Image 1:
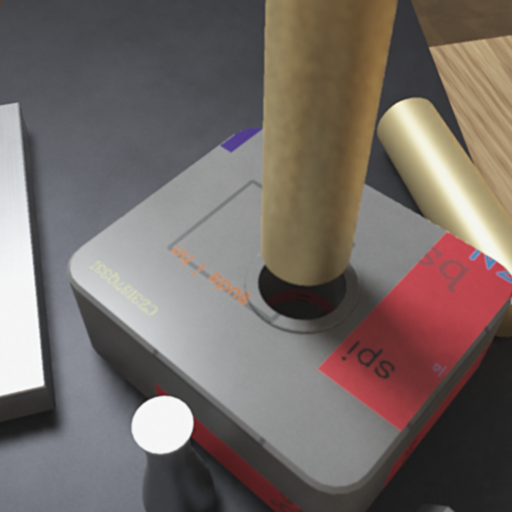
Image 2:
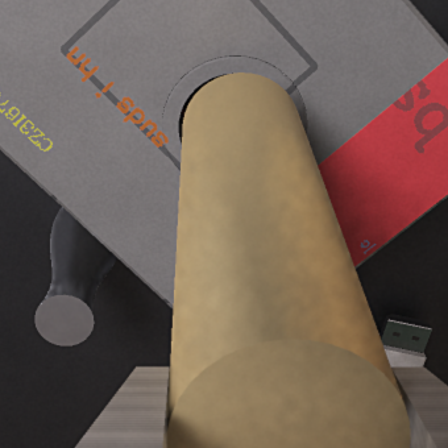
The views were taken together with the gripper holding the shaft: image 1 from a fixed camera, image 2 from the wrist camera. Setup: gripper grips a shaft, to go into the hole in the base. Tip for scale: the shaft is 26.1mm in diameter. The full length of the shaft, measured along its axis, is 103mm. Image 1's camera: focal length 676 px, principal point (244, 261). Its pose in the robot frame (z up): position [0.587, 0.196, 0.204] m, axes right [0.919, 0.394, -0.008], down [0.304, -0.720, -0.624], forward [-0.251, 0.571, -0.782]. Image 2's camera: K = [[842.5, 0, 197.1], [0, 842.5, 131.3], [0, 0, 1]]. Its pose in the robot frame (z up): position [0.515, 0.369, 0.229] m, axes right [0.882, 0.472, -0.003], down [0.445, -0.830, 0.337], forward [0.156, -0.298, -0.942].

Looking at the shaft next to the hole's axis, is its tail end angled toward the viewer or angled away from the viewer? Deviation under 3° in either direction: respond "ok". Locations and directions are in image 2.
ok
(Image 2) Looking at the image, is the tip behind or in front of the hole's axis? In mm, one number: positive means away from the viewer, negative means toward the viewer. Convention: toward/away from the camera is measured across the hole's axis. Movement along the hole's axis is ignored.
-3.5
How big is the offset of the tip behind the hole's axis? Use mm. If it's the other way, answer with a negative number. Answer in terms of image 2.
-3.5
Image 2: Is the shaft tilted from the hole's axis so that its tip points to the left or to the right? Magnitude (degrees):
Left, 0.2°
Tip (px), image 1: (305, 249)
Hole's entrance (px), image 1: (302, 283)
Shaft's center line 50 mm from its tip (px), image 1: (319, 111)
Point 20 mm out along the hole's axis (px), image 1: (306, 240)
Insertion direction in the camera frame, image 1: [0.01, 0.62, 0.78]
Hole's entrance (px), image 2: (234, 127)
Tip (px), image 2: (241, 129)
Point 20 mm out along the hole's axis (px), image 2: (238, 158)
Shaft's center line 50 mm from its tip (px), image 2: (256, 228)
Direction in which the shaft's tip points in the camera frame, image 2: [0.00, -0.33, 0.94]
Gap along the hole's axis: 11.4 mm
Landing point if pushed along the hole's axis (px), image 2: (239, 113)
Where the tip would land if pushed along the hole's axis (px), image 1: (303, 273)
